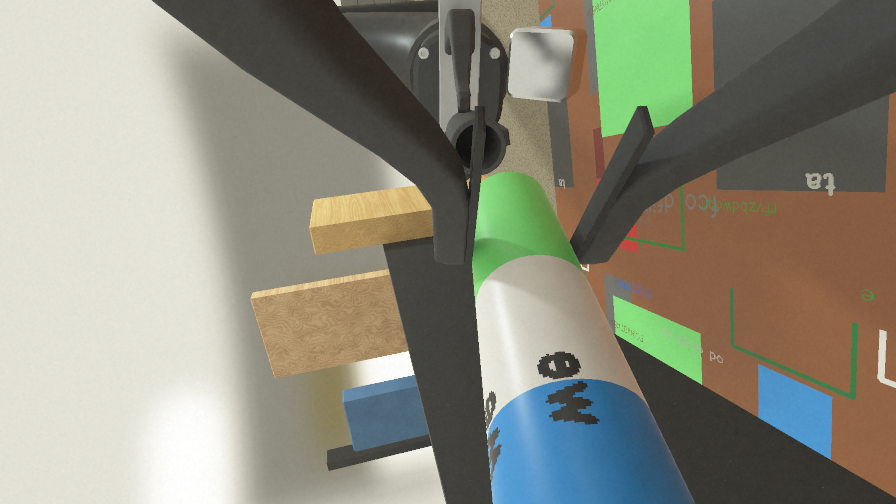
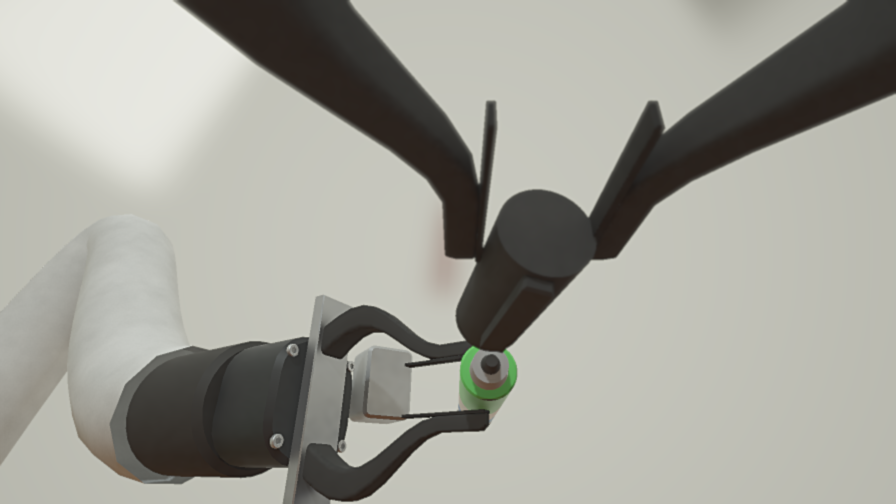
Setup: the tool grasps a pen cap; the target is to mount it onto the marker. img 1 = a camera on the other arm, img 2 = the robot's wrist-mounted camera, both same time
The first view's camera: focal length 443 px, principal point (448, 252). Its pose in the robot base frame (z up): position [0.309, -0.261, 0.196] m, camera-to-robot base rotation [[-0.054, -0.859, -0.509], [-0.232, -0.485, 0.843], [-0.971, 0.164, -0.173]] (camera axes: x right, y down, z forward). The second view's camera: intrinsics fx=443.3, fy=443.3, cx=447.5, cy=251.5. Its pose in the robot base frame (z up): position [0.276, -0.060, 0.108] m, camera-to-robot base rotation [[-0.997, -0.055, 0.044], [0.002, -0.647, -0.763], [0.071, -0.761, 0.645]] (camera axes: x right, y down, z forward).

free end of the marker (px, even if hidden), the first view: (501, 186)
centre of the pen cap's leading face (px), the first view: (478, 147)
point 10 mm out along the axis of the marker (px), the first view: (497, 171)
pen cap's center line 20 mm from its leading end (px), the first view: (472, 138)
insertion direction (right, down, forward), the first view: [0.00, 0.51, -0.86]
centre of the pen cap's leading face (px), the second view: (489, 318)
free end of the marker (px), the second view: (491, 360)
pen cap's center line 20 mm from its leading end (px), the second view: (513, 281)
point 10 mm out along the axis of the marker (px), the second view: (494, 350)
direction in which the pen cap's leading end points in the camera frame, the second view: [-0.15, 0.48, 0.86]
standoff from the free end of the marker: 22.6 mm
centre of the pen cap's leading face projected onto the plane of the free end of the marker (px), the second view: (483, 344)
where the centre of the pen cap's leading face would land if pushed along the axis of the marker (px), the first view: (484, 177)
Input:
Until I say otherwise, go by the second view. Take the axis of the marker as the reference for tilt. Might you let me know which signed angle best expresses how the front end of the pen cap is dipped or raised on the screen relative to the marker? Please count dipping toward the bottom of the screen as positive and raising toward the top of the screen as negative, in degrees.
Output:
+2°
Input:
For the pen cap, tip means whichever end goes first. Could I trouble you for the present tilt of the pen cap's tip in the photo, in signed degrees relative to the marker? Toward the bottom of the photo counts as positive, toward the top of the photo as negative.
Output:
+2°
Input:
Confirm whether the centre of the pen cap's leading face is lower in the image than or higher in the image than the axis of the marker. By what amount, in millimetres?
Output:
4.1 mm higher
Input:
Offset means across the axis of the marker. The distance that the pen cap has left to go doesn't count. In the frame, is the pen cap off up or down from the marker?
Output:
up
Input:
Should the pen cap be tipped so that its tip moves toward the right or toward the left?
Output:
Its tip should move toward the right.
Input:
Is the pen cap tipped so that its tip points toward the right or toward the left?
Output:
Its tip points toward the left.
